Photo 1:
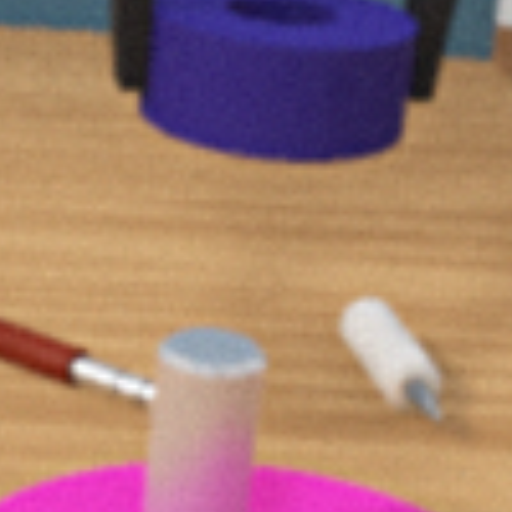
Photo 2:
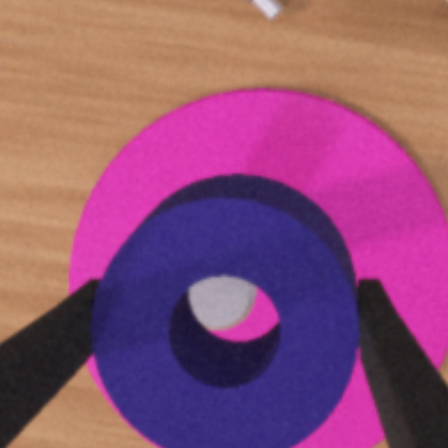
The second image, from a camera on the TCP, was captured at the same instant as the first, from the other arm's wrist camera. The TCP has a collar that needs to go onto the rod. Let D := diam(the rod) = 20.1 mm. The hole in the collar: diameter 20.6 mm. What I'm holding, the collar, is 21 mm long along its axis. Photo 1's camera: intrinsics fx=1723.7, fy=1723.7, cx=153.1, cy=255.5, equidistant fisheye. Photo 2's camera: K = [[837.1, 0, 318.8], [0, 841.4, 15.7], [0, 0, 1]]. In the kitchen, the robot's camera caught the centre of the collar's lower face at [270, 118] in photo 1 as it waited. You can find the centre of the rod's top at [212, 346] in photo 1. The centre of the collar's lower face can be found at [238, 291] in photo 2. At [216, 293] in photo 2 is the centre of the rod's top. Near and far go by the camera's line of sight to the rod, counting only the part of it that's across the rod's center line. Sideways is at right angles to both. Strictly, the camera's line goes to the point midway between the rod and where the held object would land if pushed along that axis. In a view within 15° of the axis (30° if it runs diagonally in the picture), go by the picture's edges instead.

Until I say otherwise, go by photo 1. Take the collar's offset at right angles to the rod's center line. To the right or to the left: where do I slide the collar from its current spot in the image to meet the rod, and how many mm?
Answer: To the left, 6 mm
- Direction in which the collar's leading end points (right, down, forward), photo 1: [-0.08, 0.92, 0.38]
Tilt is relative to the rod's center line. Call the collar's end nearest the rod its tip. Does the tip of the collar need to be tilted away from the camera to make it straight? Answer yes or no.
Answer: no
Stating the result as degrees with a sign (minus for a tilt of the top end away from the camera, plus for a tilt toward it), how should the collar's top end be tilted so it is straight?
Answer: -2°
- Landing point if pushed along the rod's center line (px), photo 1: [249, 317]
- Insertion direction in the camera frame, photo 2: [0.02, 0.00, 1.00]
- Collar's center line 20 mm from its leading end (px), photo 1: [282, 13]
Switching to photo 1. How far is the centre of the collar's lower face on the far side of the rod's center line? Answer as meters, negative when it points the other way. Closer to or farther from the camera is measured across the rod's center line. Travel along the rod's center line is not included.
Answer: 0.016
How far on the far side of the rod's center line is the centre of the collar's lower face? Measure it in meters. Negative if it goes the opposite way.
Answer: 0.016
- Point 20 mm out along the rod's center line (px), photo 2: [204, 321]
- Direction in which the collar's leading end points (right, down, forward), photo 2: [0.03, -0.03, 1.00]
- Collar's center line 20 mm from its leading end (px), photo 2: [224, 331]
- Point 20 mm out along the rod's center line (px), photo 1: [223, 244]
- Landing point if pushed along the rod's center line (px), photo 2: [256, 240]
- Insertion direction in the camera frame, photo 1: [-0.08, 0.93, 0.35]
